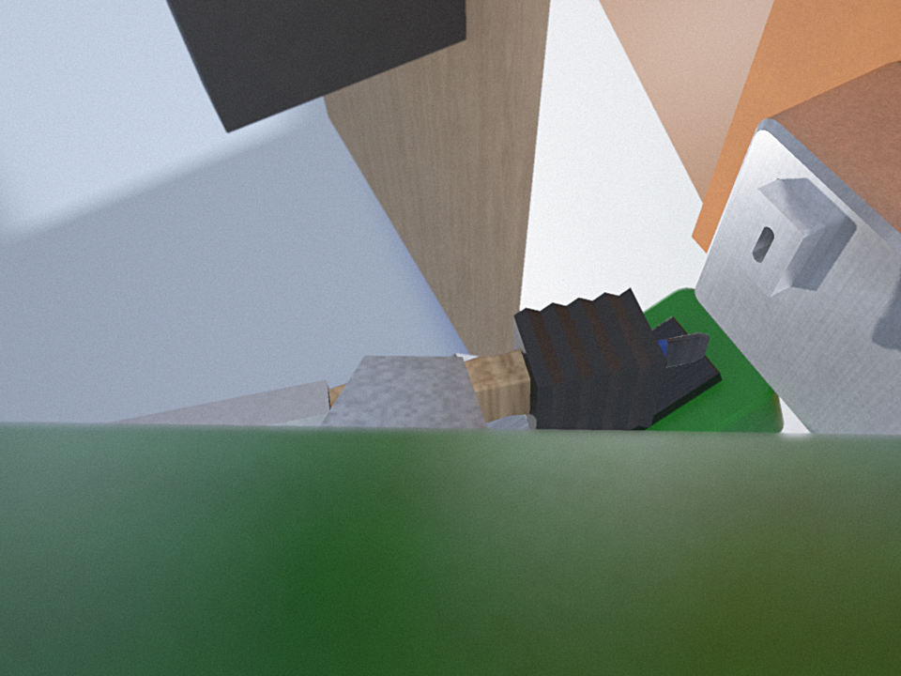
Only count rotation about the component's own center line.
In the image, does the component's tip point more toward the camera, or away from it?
away
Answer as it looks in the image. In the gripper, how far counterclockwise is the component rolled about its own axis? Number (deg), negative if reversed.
-1
